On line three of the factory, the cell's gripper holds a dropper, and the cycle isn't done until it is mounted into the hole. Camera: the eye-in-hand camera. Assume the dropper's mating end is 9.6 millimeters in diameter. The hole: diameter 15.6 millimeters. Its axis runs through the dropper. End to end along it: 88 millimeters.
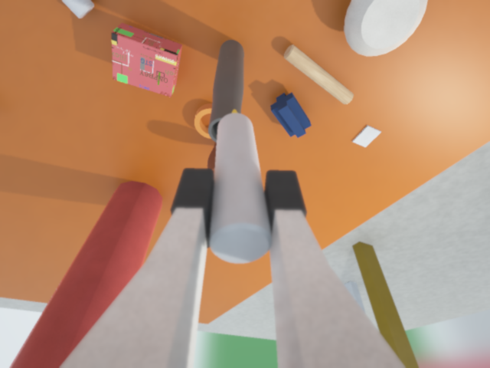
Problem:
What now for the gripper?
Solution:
Swing the dropper's rear end 2 degrees left and 9 degrees to the far side, pivoting on its tip. Shift the dropper 5 mm left and 17 mm to the far side. Then guide it straight in.
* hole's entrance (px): [224, 131]
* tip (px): [234, 111]
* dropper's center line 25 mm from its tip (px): [235, 133]
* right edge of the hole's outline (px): [237, 133]
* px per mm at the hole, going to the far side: 1.4
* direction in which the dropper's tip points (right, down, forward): [-0.05, -0.63, 0.78]
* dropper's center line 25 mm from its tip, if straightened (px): [232, 140]
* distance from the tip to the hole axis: 17 mm
